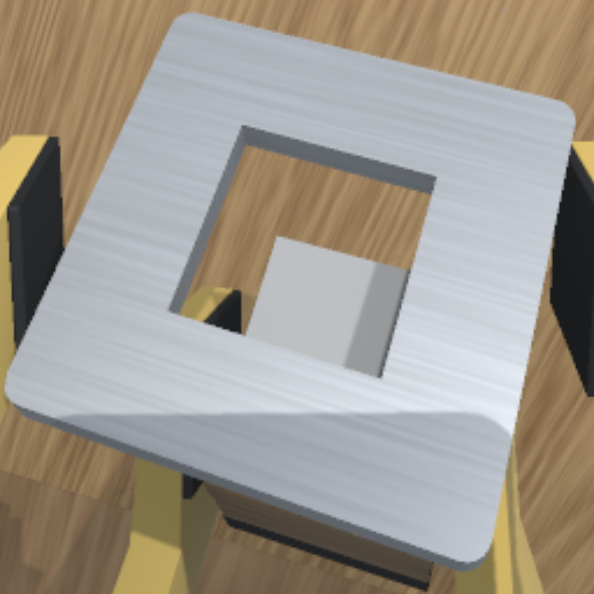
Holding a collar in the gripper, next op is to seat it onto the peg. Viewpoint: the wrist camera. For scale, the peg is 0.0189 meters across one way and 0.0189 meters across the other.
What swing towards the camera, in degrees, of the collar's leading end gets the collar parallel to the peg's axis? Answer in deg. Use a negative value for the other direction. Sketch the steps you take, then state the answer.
Leading end at (308, 260)
10 mm back along its center line: (303, 217)
If it were straight, that would be at (302, 221)
The difference has a component of 4.4 px away from the camera
At about 10.06 px/mm, that's 4.4 / 10.06 = 0.4 mm
Its back end leans asin(0.4 / 10) = 2° that way, so its leading end points towards the camera
So: -2
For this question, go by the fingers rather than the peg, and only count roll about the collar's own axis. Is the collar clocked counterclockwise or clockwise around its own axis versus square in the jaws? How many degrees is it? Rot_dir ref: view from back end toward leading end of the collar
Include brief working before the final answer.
Across its leading end, its midline runs from (105, 200) to (533, 326)
Square in the fingers, that would run from (87, 262) to (535, 258)
So it's rolled about 18° clockwise
So: clockwise, 18°
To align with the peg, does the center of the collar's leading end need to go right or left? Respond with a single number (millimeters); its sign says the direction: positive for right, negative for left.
1.7
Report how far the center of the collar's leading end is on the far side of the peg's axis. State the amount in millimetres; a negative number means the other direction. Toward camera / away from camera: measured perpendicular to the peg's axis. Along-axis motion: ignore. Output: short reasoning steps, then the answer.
Leading end at (308, 260), peg at (338, 345)
Gap along the axis ≈ 5.2 mm
Pushed straight on, it lands at (311, 278)
Its miss has a component of 70.5 px away from the camera
Scale that way ≈ 9.67 px/mm
Offset = 70.5 / 9.67 = 7.3 mm
So: 7.3
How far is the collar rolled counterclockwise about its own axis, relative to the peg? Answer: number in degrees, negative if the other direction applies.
-1
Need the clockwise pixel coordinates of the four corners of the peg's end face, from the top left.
(277, 235), (449, 281), (408, 469), (221, 412)
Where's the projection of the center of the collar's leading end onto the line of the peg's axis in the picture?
(336, 329)
